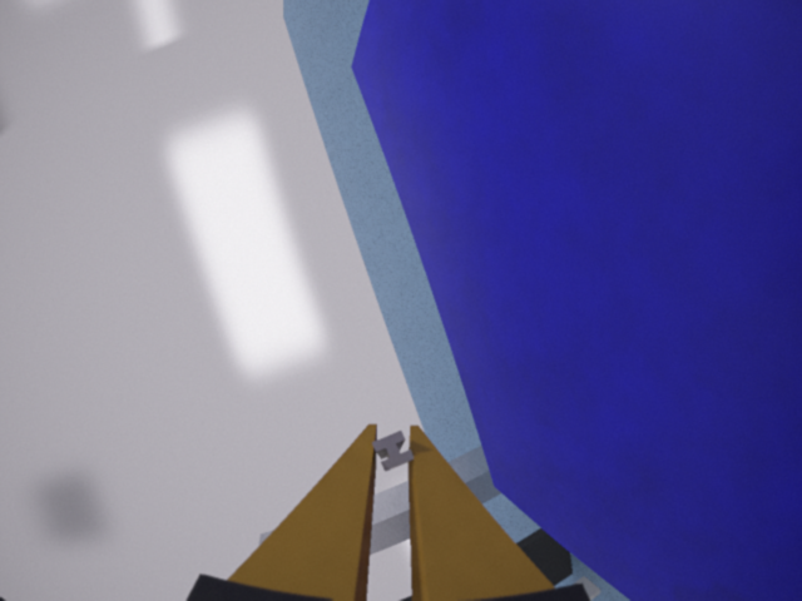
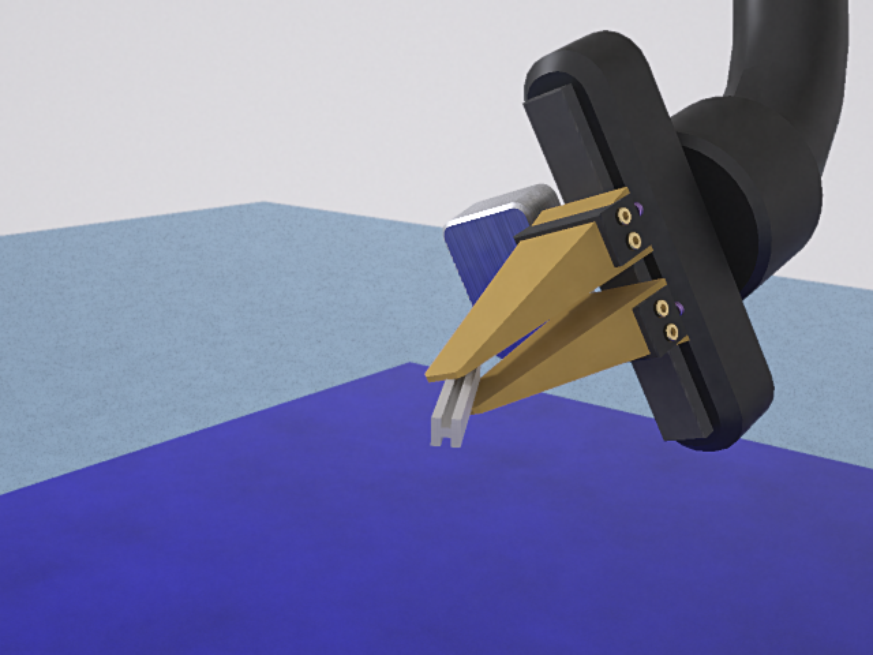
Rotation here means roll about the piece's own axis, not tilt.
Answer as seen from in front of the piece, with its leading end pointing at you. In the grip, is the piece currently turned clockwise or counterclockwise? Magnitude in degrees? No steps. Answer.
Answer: 26° clockwise
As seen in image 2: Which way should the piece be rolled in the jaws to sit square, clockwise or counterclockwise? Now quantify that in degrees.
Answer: 26° counterclockwise
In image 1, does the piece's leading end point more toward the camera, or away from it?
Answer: Away
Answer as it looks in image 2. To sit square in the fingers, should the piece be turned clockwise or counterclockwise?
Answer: Counterclockwise
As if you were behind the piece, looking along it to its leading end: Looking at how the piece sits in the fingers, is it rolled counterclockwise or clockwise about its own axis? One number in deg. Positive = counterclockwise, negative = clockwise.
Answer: 26
